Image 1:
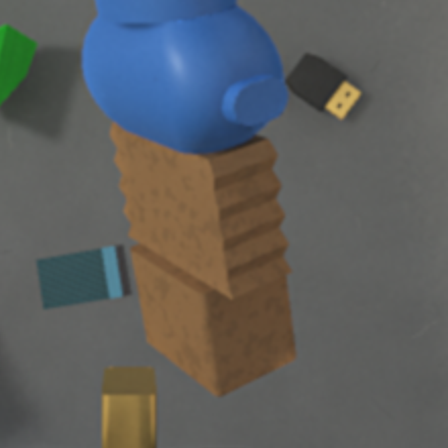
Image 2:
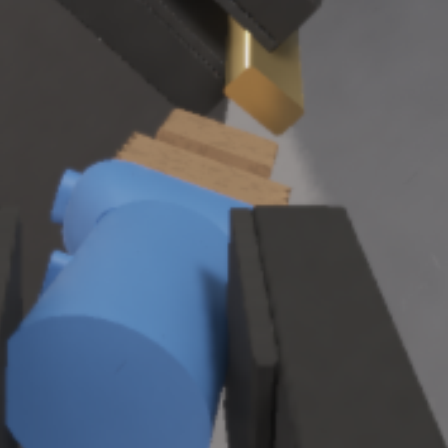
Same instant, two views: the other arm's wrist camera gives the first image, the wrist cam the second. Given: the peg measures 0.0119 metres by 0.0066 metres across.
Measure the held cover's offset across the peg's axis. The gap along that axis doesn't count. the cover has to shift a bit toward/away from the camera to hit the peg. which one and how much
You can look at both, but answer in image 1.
toward, 0.7 mm
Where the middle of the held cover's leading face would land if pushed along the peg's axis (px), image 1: [219, 379]
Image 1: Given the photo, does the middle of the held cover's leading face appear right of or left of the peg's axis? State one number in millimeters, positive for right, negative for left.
11.2
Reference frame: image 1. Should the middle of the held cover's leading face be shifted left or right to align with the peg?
Left
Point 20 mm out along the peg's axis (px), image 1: [129, 221]
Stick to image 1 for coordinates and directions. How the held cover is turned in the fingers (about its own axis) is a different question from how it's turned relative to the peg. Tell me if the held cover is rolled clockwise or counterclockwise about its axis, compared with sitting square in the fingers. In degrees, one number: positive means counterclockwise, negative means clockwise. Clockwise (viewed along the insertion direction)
-16
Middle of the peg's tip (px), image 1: [129, 380]
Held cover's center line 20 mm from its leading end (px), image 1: [196, 204]
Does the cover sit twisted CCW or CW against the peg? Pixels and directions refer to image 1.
It sits twisted 27° CCW.
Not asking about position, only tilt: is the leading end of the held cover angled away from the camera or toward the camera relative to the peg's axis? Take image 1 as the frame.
Away
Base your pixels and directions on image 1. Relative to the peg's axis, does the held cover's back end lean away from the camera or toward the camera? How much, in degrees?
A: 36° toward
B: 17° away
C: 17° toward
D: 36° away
C
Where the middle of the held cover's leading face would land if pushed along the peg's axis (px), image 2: [216, 147]
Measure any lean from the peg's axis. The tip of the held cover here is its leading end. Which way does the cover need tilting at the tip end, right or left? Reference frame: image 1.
Left
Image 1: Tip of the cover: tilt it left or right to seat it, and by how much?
Left by 9°
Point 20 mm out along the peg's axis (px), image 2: [265, 178]
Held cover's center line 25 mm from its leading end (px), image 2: [191, 212]
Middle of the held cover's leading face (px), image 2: [216, 160]
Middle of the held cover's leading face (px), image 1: [219, 350]
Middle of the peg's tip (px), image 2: [264, 101]
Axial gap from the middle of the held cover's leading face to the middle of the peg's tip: 3.7 mm
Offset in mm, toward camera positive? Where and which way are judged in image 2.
-8.6 mm
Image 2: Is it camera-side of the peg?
No.
